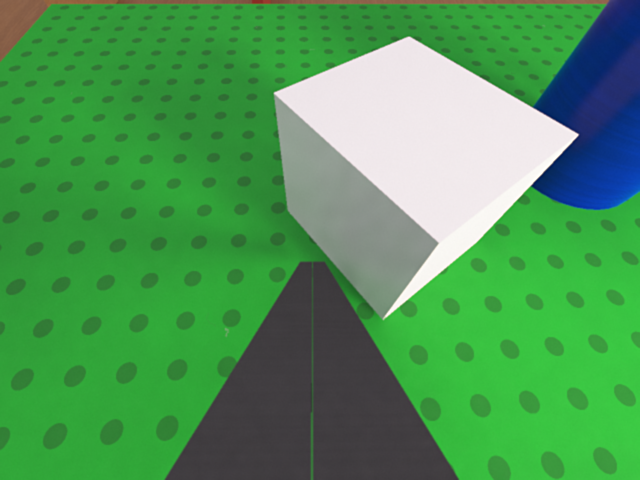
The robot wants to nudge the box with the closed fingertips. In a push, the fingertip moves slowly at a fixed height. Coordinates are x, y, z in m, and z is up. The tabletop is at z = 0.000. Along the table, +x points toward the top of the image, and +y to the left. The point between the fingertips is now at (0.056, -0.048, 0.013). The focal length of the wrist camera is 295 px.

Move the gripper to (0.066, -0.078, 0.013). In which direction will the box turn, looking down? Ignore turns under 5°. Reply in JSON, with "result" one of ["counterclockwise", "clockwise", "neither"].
{"result": "counterclockwise"}

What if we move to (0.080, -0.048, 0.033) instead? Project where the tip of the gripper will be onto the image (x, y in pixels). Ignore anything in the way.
(313, 204)

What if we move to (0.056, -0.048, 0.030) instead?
(312, 249)

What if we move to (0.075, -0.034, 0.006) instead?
(287, 239)

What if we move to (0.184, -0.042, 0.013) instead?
(307, 105)

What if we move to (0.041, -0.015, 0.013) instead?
(242, 293)

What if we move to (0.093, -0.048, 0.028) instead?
(313, 189)
